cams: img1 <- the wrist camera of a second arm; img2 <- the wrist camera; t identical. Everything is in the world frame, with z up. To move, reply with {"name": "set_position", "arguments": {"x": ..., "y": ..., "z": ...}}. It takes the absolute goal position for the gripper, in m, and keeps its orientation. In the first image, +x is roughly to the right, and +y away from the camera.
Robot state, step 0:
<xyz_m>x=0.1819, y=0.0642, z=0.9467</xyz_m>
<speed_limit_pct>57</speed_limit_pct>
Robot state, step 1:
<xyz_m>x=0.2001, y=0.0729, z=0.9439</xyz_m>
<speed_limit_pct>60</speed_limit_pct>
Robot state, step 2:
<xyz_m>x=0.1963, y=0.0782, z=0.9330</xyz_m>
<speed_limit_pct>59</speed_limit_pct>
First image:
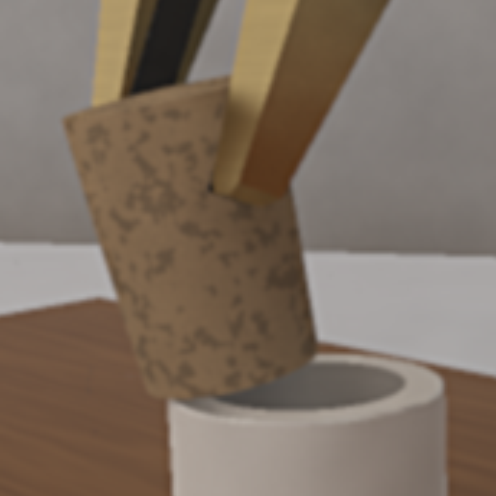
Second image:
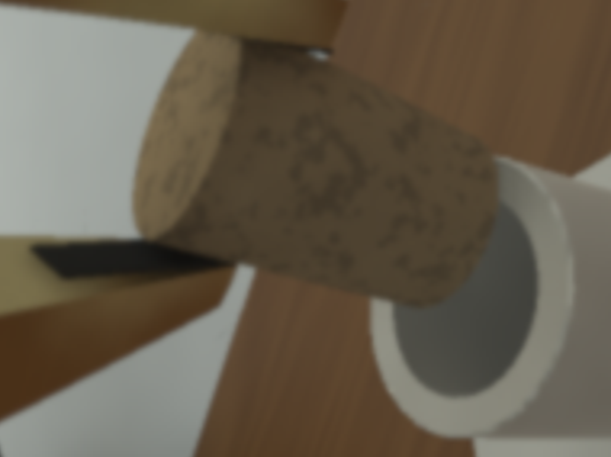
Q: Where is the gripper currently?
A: x=0.1963, y=0.0782, z=0.9330

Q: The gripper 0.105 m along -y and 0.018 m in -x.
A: {"name": "set_position", "arguments": {"x": 0.1783, "y": -0.0268, "z": 0.9330}}
